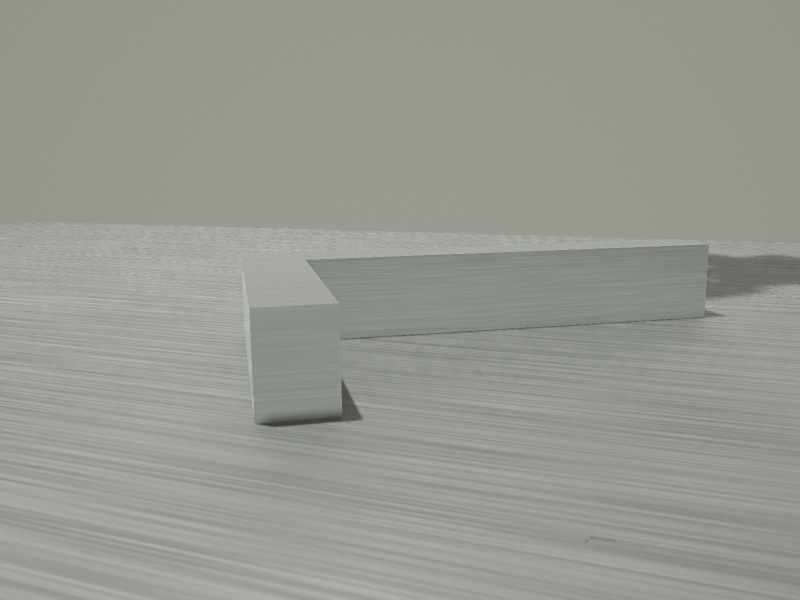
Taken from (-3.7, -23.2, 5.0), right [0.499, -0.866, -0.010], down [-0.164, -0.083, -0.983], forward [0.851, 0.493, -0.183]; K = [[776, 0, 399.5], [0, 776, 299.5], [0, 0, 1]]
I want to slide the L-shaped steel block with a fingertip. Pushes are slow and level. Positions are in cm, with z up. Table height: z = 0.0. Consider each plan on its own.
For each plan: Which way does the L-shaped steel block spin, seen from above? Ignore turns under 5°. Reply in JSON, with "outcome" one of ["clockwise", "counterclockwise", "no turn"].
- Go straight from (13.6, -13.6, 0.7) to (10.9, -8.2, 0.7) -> {"outcome": "clockwise"}
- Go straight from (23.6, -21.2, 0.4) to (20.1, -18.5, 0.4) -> {"outcome": "no turn"}
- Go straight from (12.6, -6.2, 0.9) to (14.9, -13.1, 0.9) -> {"outcome": "no turn"}
